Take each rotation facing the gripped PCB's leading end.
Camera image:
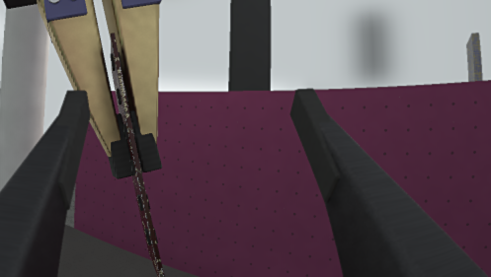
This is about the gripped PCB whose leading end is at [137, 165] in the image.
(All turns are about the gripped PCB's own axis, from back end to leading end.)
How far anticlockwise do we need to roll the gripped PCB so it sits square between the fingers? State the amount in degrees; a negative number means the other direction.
2
